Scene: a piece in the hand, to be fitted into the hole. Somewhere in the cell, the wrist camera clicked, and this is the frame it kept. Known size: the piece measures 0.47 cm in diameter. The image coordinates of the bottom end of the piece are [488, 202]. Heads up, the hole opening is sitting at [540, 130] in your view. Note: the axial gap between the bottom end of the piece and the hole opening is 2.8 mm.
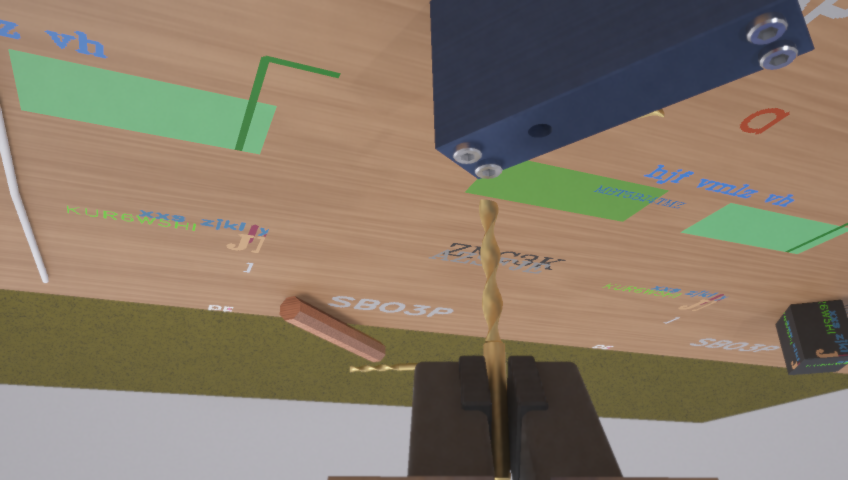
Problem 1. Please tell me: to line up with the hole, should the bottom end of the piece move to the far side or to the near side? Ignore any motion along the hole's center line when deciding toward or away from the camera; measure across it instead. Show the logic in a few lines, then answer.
Leading end at [488, 202], hole at [540, 130]
Gap along the axis ≈ 2.8 mm
Pushed straight in, it lands at [487, 191]
Its miss has a component of 54.9 px to the far side
Scale that way ≈ 2.32 px/mm
Offset = 54.9 / 2.32 = 23.7 mm
Answer: near side
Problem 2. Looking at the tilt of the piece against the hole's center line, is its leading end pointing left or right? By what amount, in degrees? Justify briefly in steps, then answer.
Leading end at [488, 202]
50 mm back along its center line: [496, 416]
If it were straight, that would be at [504, 416]
The difference has a component of 7.6 px left
At about 4.87 px/mm, that's 7.6 / 4.87 = 1.6 mm
Its rear end leans asin(1.6 / 50) = 2° that way, so its leading end points right
Answer: 2° right
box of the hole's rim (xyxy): [528, 123, 552, 137]
